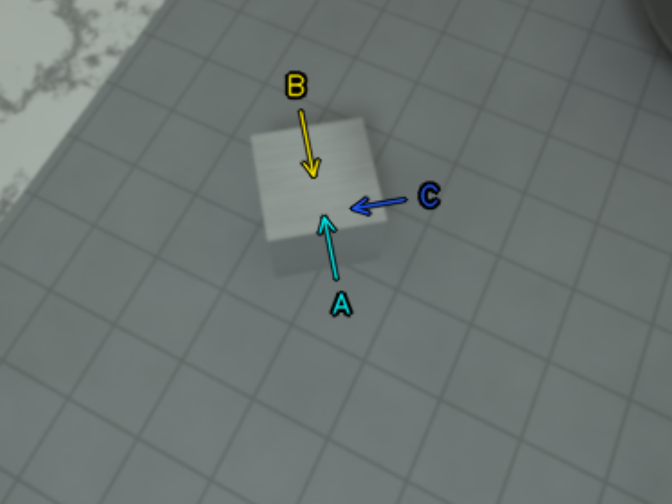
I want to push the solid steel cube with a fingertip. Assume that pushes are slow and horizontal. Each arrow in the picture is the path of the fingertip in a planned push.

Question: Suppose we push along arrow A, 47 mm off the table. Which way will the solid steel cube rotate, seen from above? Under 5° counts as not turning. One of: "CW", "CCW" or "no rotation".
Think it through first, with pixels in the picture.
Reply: The push goes from (336, 278) to (324, 217).
In the picture, it goes mostly up.
The center of mass is at (317, 200). Projected to the push's height, it's at (316, 182).
The push's line passes through the center of mass.
Pushing up, through the center of mass, slides it with almost no turn.
Answer: no rotation
